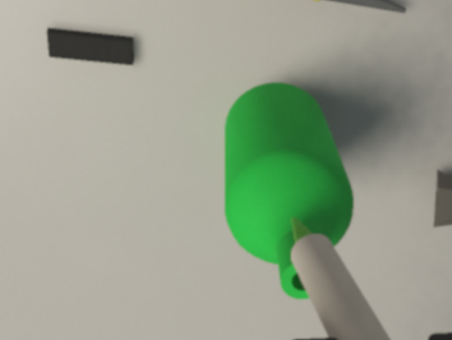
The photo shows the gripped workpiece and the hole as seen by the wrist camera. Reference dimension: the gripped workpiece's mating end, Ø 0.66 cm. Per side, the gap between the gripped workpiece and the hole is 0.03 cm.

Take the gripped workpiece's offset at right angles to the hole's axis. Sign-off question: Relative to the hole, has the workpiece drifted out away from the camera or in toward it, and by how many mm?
In toward the camera, 23.7 mm
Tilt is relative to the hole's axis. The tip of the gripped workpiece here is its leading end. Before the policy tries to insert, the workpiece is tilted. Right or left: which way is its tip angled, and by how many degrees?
Left, 10 degrees
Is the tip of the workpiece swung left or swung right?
It's swung left.
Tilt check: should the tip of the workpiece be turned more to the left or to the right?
right
